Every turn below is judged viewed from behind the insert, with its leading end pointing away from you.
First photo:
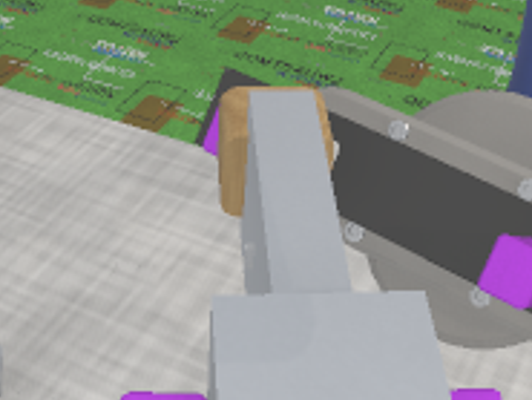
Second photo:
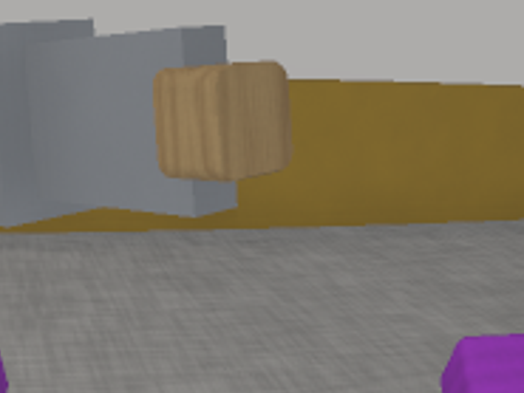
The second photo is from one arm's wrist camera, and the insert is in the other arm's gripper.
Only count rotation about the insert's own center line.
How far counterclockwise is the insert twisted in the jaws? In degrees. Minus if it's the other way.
-3
